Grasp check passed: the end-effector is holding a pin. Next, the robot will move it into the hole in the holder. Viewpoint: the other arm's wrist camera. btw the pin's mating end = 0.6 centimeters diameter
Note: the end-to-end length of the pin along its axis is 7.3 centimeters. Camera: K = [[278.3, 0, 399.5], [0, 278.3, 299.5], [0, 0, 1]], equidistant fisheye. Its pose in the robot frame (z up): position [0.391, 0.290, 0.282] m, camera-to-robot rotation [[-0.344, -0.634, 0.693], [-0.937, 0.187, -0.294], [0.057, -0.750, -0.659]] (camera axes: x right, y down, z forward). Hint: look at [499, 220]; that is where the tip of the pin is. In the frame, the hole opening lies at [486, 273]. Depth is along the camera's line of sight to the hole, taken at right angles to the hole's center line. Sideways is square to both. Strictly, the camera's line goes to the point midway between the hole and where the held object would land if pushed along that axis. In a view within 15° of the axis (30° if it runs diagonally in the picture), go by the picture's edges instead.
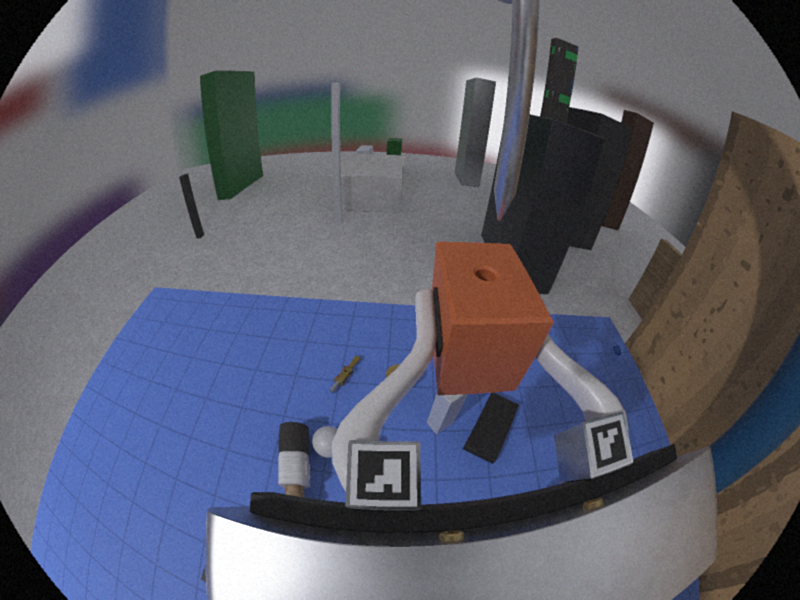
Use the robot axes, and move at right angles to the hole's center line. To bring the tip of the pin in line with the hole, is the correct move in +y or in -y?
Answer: +y

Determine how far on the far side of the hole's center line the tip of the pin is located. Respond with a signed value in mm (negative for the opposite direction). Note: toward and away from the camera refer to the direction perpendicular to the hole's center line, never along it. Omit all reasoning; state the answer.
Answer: 2.7

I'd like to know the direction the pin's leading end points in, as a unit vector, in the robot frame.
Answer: [0.05, -0.10, -0.99]

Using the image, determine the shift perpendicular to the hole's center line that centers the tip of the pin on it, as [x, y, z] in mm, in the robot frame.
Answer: [-1.7, 2.1, -0.1]

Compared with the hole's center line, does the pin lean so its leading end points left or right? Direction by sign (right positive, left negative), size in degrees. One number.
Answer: -1

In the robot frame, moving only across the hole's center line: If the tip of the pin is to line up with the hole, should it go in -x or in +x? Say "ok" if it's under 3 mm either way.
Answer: ok

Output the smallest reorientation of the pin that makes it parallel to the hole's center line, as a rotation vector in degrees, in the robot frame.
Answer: [2, 4, 0]

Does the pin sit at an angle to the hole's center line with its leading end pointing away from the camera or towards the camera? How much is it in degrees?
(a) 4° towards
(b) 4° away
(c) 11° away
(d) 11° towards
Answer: b

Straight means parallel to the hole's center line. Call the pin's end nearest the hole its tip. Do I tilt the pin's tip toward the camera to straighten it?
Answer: Yes.

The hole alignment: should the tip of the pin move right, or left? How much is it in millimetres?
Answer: 0.5 mm left

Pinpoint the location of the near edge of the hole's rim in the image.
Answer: [484, 279]

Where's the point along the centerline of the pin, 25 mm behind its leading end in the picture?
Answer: [514, 133]

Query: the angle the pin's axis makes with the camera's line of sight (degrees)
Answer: 63

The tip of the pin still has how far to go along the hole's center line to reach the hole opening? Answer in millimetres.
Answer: 16.9 mm

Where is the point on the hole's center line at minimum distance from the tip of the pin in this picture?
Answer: [496, 223]

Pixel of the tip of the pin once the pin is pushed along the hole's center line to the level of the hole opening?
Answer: [488, 268]

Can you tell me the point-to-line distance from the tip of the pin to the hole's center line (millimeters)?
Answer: 2.7
